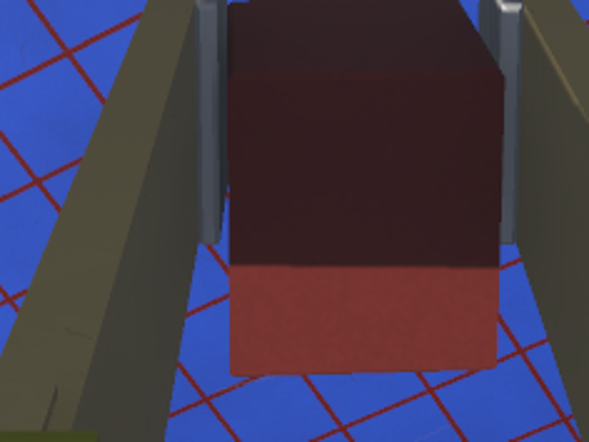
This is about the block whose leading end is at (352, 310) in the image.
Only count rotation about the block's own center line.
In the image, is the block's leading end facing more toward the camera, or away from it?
away
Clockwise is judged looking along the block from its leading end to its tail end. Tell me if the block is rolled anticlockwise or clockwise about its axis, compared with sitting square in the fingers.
clockwise
